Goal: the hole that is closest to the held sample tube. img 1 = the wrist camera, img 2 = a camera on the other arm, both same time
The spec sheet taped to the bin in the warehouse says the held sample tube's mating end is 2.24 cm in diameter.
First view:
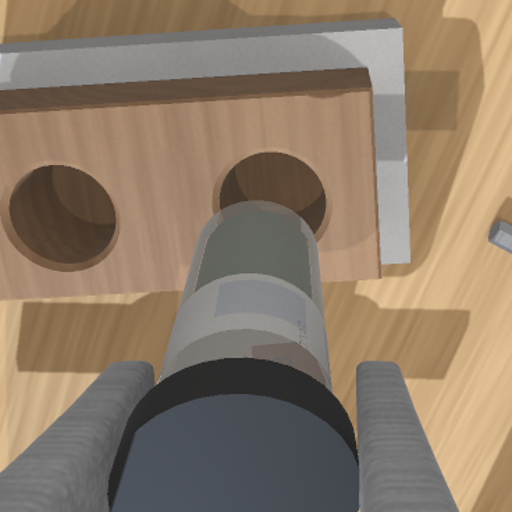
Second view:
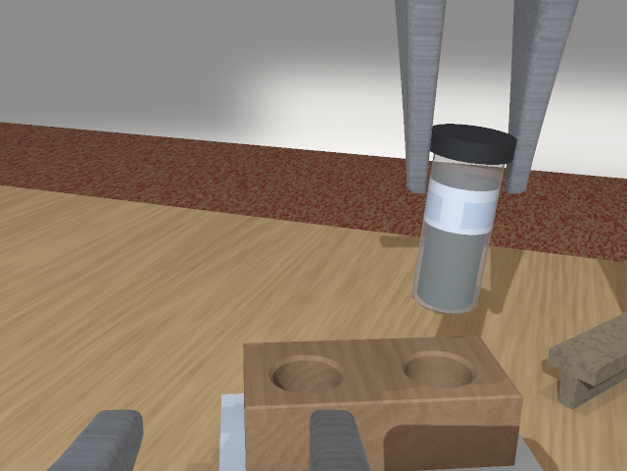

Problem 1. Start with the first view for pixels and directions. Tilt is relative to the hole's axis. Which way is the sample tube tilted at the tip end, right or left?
Left
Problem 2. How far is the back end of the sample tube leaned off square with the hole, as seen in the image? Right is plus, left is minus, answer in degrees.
5°
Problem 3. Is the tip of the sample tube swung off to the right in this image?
No.
